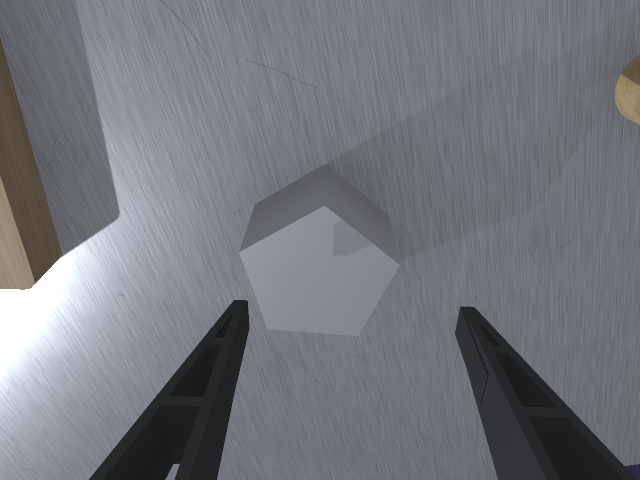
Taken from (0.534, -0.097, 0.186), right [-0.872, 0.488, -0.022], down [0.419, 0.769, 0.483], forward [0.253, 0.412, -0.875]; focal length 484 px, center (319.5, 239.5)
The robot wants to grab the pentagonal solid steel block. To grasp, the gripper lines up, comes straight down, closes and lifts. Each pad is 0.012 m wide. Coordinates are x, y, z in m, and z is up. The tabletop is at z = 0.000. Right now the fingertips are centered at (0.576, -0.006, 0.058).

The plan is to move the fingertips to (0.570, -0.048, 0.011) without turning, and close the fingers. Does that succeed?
No.
